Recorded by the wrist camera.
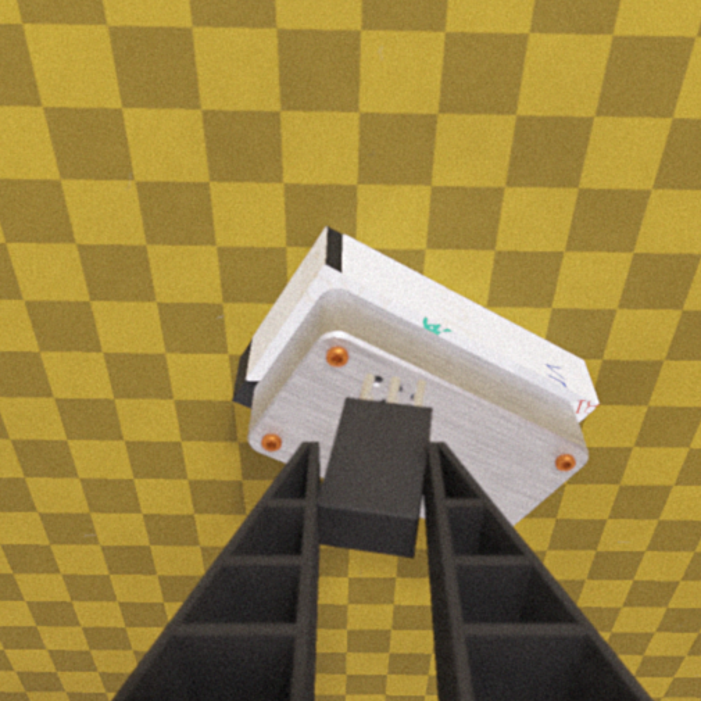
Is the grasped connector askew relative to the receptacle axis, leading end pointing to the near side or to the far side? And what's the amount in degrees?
0.2 degrees to the near side
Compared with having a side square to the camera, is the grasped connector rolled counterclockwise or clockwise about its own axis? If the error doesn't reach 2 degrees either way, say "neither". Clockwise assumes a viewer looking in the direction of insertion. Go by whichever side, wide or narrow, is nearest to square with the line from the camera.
counterclockwise
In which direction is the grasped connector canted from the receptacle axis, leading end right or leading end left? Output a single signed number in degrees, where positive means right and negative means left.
10.0
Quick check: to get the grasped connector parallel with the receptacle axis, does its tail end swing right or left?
right
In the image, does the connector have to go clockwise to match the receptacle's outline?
Yes.
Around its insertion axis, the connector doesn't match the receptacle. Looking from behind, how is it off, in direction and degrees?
Counter-clockwise by 31.2°
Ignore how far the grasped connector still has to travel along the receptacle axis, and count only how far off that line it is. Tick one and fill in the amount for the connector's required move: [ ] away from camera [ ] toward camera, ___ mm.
Away from camera, 14 mm
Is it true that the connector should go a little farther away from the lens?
Yes
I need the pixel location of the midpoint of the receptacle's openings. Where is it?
(390, 396)
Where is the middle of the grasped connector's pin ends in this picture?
(394, 389)
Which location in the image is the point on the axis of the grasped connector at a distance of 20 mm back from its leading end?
(379, 465)
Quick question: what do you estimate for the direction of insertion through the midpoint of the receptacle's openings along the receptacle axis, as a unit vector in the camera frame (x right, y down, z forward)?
[0.00, -0.64, 0.77]
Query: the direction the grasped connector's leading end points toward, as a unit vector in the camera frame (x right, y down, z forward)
[0.17, -0.64, 0.74]
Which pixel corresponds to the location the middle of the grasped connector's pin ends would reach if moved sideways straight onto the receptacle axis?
(392, 440)
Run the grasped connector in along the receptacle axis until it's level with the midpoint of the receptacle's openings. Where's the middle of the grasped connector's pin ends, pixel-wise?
(392, 347)
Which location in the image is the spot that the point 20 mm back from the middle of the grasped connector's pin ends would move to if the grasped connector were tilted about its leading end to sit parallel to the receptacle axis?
(399, 465)
